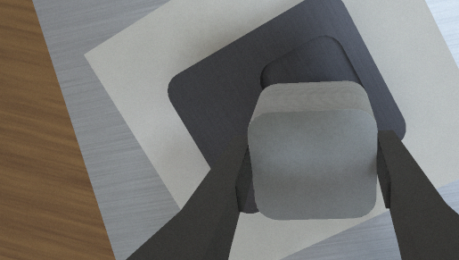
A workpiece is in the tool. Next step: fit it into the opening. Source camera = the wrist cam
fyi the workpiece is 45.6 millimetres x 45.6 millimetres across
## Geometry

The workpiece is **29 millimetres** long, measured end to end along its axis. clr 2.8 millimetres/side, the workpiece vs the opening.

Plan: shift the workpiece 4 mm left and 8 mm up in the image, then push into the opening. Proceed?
No. Swing the workpiece's back end 4° left and 11° up in the image, pivoting on its leading end. Turn it 27° counterclockwise, as seen from its back end. Then make that move, and push it straight in.
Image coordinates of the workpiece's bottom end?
[314, 132]
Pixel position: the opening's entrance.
[313, 90]
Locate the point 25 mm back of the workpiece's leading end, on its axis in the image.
[313, 162]
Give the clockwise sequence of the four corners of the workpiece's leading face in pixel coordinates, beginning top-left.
[256, 84], [368, 79], [367, 176], [266, 179]
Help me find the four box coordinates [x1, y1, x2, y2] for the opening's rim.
[252, 27, 375, 149]
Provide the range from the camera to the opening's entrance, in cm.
22.6 cm
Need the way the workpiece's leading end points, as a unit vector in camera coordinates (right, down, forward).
[0.03, -0.38, 0.92]
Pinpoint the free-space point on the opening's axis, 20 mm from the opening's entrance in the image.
[310, 97]
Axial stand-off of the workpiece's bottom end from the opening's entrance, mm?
Can't tell exactly from nearly end-on: probably 40 to 64 mm. A look from the side would help.
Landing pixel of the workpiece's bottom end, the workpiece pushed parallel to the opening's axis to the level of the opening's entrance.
[321, 105]
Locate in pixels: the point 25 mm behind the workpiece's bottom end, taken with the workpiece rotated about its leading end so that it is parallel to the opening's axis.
[309, 150]
